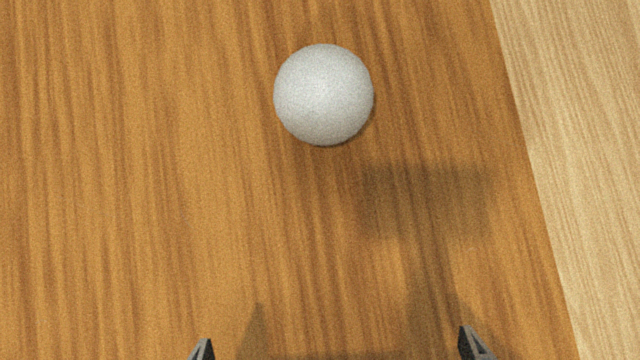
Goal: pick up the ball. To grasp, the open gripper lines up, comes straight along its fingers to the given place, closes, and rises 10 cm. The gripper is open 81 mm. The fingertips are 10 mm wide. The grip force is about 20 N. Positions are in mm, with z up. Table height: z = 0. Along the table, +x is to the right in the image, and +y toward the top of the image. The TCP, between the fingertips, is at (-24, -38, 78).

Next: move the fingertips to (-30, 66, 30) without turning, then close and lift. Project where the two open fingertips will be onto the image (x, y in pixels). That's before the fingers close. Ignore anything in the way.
(233, 99) and (405, 90)

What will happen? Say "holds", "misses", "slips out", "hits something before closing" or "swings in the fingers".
holds
